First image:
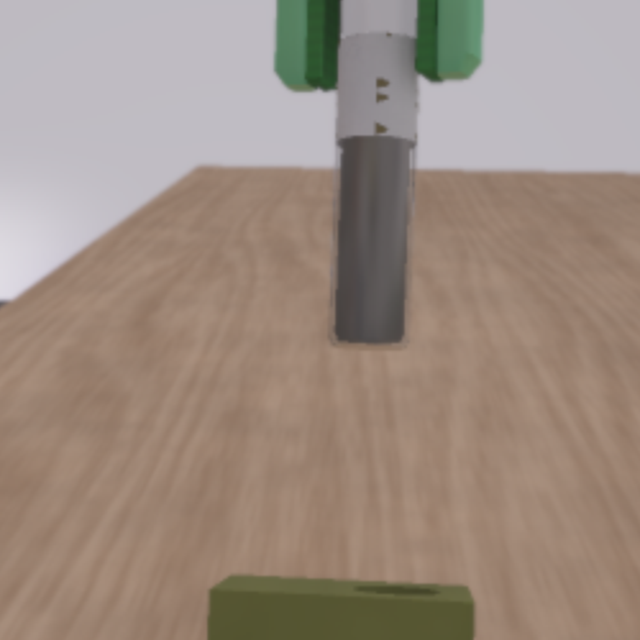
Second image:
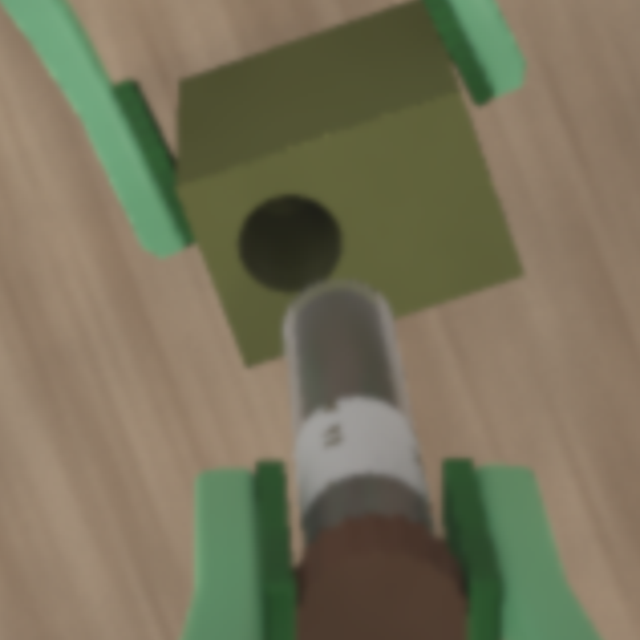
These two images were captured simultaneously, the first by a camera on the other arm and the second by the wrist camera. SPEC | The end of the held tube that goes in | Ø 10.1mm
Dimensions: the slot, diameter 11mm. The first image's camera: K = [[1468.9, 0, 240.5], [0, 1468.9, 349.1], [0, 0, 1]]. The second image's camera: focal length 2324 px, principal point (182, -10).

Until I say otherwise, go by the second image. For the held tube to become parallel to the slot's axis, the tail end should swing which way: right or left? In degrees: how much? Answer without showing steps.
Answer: 0°
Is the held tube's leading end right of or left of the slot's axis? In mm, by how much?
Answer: Right, 3.7 mm
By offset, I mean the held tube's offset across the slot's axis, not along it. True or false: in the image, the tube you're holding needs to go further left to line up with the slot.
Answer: True
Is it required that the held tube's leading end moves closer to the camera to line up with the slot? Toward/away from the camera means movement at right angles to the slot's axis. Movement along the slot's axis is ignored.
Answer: No
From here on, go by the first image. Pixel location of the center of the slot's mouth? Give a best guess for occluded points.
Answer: (396, 590)
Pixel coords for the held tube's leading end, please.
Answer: (368, 347)
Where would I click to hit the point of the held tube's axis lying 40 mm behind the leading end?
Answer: (379, 29)
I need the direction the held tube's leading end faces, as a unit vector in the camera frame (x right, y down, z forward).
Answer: [-0.04, 1.00, -0.07]
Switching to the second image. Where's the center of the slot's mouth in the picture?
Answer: (290, 244)
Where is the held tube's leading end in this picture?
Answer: (338, 325)
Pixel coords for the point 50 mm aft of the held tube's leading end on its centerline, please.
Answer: (380, 616)
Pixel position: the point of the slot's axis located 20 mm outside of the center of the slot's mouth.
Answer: (298, 321)
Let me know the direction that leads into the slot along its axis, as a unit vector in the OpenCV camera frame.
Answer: [0.01, -0.27, 0.96]
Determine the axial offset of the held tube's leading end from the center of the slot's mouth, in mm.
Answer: 29.7 mm
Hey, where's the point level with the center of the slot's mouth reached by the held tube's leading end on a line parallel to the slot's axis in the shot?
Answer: (321, 209)
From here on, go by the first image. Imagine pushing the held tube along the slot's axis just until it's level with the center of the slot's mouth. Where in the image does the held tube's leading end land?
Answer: (360, 590)
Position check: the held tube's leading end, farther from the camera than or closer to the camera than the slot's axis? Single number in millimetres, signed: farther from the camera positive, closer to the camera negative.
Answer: -2.5
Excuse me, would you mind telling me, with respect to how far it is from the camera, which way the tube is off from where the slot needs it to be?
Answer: Too near the camera
